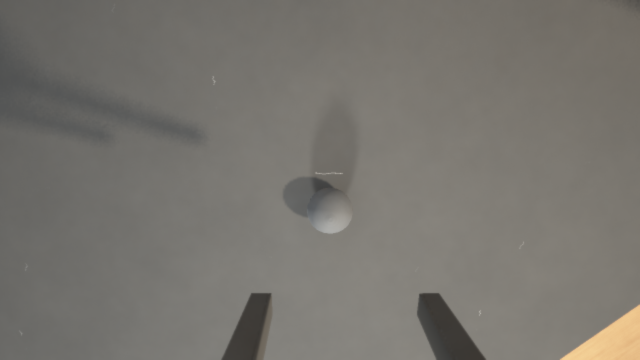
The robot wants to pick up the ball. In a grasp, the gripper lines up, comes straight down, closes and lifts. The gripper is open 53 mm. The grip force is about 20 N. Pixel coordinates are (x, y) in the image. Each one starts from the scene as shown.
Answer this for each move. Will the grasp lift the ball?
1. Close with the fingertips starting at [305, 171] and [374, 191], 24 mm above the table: No.
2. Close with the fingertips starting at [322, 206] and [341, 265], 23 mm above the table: No.
